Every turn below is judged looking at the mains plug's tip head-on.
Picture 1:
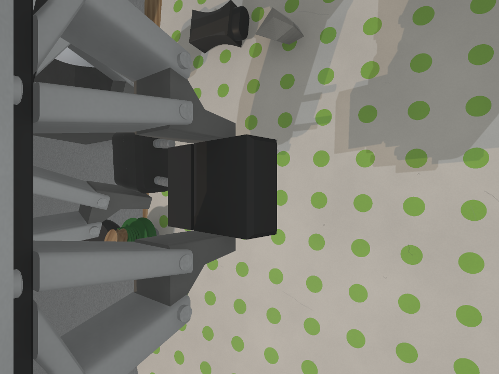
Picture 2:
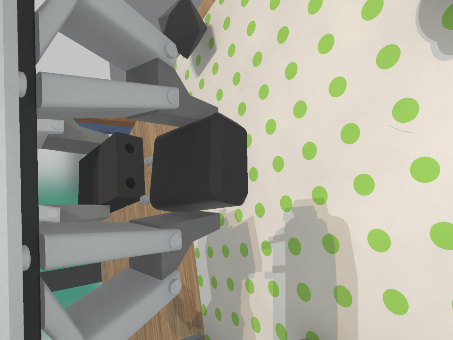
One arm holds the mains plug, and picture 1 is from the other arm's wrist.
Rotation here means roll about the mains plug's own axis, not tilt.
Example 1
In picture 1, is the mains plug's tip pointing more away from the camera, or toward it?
toward

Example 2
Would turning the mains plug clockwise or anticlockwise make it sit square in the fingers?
clockwise

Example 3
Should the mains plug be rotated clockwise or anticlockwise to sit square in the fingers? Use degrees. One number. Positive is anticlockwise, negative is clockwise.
-14
